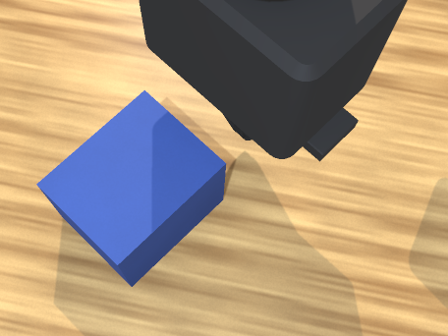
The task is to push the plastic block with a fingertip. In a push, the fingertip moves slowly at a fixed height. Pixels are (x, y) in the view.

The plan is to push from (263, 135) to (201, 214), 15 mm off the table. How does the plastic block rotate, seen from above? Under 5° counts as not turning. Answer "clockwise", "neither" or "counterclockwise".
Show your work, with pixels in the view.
In the view, it goes mostly down.
The center of mass is at (138, 192). Projected to the push's height, it's at (139, 197).
The push's line passes right of the center of mass.
Pushing down, right of the center of mass, turns it clockwise.
Answer: clockwise
